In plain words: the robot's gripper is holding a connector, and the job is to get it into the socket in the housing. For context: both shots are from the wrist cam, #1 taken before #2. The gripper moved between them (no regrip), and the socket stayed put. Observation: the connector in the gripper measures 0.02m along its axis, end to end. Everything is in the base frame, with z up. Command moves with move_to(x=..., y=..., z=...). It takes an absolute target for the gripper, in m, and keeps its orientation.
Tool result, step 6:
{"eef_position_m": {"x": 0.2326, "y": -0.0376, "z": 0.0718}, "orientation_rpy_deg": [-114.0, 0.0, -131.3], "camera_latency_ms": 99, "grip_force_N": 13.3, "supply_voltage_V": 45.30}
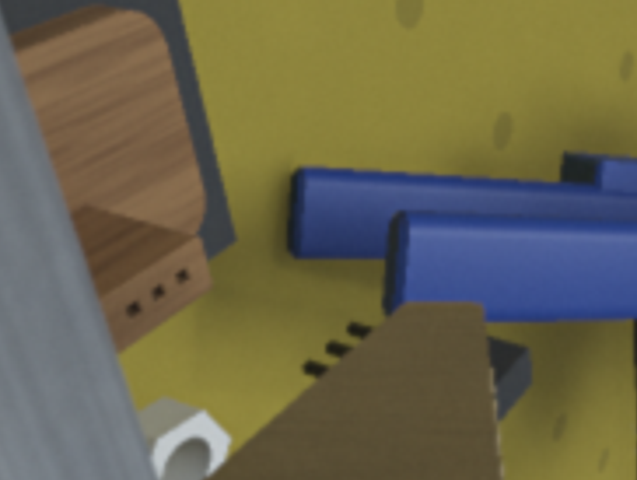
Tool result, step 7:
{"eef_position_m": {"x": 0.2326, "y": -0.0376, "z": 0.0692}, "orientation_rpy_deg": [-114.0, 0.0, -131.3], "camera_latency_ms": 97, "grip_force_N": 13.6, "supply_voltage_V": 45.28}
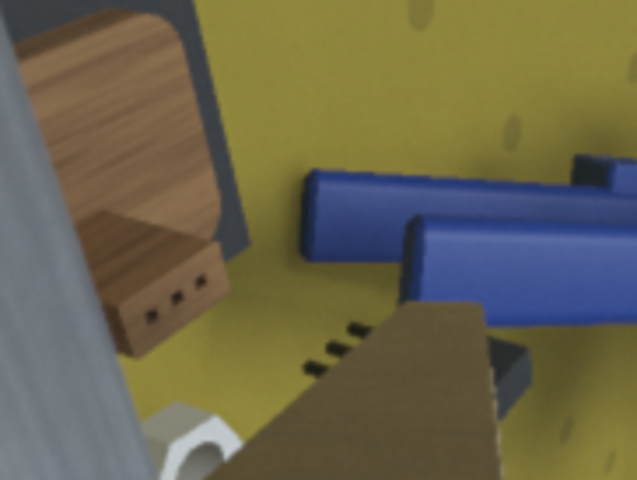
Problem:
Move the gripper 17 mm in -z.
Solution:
move_to(x=0.2326, y=-0.0376, z=0.0522)

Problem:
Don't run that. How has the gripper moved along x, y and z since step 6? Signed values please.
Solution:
{"x": 0.0000, "y": 0.0000, "z": -0.0026}
